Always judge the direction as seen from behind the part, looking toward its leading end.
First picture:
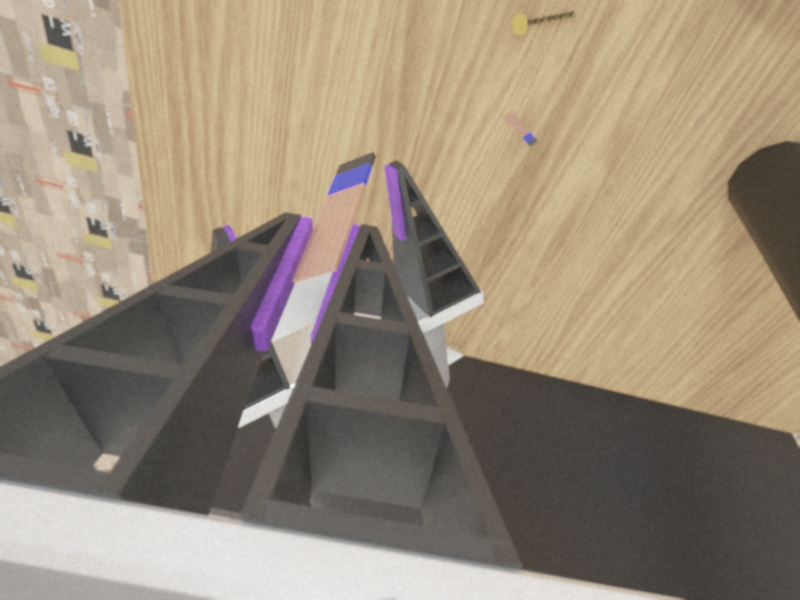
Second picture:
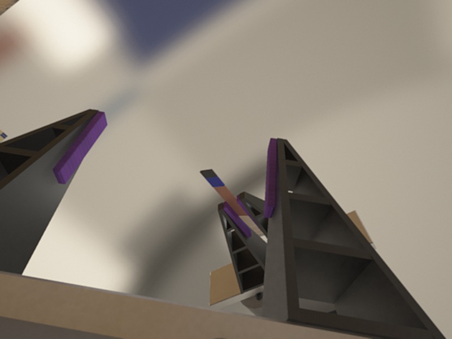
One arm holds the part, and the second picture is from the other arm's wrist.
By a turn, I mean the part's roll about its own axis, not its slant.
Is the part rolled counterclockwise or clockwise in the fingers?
counterclockwise
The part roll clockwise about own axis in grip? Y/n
no
